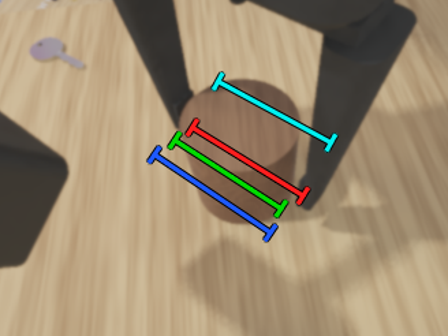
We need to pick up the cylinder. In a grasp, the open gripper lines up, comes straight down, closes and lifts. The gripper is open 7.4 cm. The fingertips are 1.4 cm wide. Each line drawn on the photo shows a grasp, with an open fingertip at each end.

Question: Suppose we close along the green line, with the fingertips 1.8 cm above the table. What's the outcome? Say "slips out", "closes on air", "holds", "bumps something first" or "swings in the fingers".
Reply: holds
